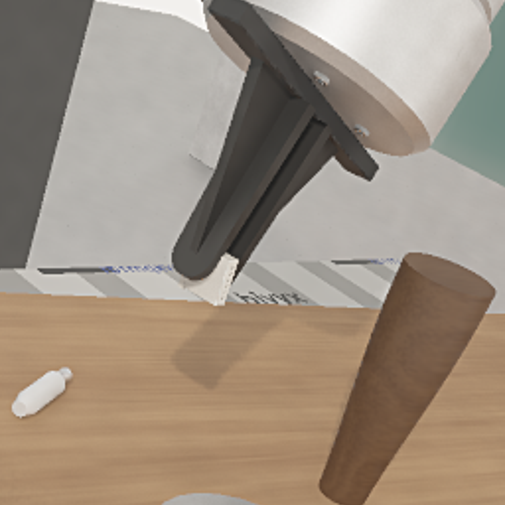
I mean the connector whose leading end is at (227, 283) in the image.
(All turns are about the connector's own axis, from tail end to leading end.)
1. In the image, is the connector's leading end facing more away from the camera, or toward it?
Toward

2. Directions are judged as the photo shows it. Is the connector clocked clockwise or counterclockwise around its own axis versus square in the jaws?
Counterclockwise

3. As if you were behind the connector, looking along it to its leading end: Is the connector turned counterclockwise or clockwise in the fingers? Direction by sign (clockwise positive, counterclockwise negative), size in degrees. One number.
24

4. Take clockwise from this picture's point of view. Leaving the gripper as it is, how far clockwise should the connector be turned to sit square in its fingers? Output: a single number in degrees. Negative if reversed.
24

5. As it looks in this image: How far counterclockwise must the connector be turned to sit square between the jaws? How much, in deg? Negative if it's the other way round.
-24
